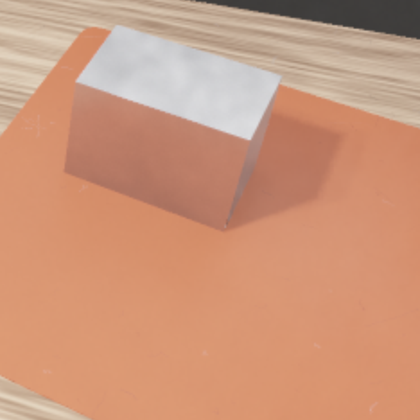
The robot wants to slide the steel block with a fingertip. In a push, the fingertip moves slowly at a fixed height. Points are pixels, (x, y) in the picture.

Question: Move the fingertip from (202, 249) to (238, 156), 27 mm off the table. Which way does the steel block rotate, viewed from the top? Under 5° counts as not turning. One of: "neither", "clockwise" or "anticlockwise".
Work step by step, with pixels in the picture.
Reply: In the picture, it goes mostly up.
The center of mass is at (168, 125). Projected to the push's height, it's at (168, 130).
The push's line passes right of the center of mass.
Pushing up, right of the center of mass, turns it counterclockwise.
Answer: anticlockwise
